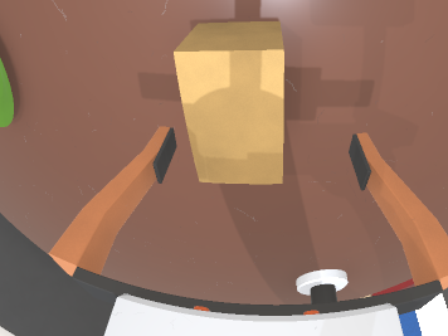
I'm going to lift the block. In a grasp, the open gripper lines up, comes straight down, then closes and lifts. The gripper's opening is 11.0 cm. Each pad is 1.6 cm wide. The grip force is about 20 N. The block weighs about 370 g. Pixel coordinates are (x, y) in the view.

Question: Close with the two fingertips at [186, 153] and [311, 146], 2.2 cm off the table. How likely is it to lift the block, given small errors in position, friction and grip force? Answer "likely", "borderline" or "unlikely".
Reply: likely
